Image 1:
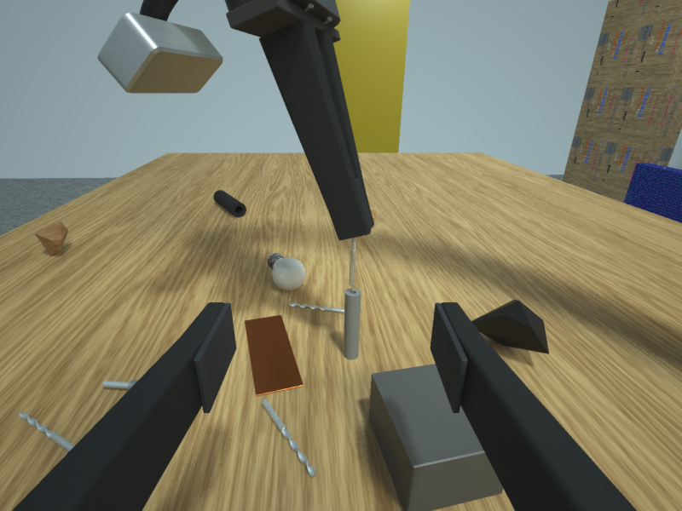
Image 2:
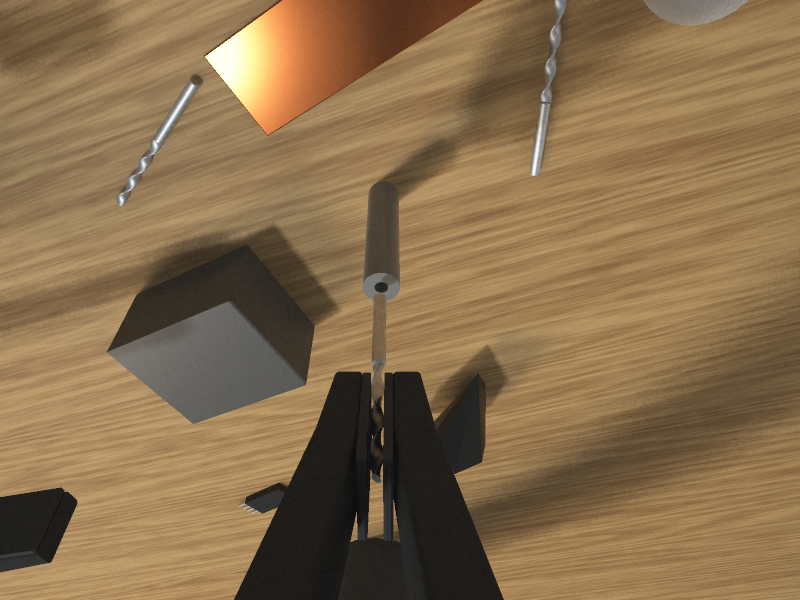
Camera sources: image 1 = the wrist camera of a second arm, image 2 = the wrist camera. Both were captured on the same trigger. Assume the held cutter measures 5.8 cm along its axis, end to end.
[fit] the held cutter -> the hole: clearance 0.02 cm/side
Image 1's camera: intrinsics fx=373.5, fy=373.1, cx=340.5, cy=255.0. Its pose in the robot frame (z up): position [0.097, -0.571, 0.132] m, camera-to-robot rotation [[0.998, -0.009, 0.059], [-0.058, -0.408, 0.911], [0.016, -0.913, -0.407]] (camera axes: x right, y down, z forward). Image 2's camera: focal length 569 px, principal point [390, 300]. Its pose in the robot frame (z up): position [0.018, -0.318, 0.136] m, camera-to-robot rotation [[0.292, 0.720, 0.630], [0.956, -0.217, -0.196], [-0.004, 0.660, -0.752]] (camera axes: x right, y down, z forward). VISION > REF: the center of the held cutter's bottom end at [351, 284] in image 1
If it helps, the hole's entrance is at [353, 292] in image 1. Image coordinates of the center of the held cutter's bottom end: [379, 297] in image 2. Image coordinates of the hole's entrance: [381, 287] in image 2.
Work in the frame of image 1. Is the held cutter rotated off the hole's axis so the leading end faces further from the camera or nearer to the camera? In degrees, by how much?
0.2 degrees nearer

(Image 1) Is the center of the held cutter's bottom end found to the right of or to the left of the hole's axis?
Left

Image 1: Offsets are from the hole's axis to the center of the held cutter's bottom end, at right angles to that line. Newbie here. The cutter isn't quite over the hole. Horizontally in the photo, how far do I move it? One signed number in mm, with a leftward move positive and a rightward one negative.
-1.0 mm

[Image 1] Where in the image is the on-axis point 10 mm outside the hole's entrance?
[353, 278]

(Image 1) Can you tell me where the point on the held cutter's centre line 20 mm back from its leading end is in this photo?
[352, 257]

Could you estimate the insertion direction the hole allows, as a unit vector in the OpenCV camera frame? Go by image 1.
[-0.02, 0.91, 0.41]

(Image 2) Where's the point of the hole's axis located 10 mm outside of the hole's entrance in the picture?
[380, 310]

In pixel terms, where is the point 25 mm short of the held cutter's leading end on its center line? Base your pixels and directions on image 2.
[378, 362]

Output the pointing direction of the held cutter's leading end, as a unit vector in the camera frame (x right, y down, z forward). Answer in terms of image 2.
[0.00, -0.66, 0.75]

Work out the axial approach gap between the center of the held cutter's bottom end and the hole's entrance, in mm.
5.5

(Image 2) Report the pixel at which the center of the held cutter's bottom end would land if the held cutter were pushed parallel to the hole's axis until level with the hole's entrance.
[380, 285]

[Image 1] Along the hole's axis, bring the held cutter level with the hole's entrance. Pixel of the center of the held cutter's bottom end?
[351, 292]

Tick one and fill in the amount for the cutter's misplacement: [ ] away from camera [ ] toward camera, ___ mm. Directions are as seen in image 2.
Toward camera, 0.9 mm
